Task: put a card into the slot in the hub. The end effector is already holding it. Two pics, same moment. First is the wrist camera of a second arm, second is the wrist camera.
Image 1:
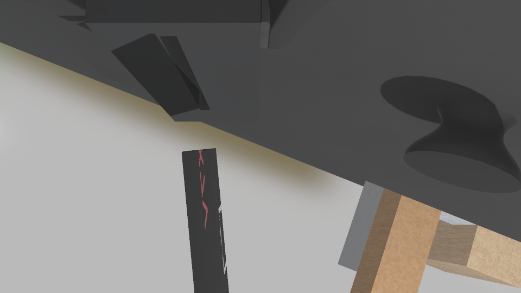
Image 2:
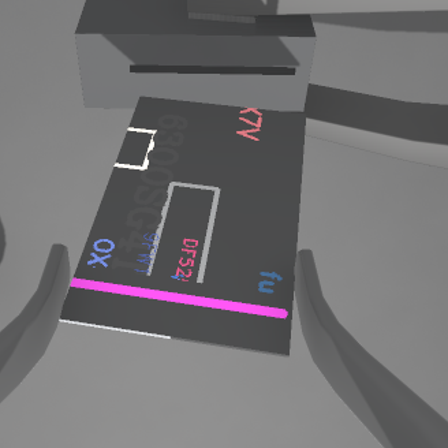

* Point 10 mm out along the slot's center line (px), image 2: (212, 85)
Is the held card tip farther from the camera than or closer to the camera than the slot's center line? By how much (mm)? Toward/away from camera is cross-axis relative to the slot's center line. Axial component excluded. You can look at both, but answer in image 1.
3.5 mm closer
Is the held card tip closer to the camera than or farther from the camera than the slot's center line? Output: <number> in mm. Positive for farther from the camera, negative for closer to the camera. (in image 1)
-3.5
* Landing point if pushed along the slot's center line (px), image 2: (220, 79)
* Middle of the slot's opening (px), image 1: (191, 83)
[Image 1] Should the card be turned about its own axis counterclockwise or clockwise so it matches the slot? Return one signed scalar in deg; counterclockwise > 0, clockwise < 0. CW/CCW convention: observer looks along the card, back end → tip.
0
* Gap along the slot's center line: 16.3 mm
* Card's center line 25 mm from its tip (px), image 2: (210, 158)
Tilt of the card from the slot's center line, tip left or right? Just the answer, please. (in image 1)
Left
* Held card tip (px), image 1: (203, 149)
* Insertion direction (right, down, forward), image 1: [0.00, -0.99, 0.15]
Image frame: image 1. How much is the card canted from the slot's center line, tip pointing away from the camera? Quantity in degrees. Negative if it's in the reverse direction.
-8
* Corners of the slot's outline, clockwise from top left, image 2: (129, 64), (296, 67), (294, 75), (130, 72)
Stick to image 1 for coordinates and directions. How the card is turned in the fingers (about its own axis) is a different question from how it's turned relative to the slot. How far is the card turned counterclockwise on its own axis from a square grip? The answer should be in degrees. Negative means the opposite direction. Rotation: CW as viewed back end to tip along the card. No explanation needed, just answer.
0
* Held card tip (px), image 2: (221, 105)
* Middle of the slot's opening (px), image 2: (212, 70)
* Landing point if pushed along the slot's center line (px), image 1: (204, 79)
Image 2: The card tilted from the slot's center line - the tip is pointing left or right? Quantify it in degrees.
9° right
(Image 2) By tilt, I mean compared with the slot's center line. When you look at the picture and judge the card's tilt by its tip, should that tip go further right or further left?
The tip should go further left.
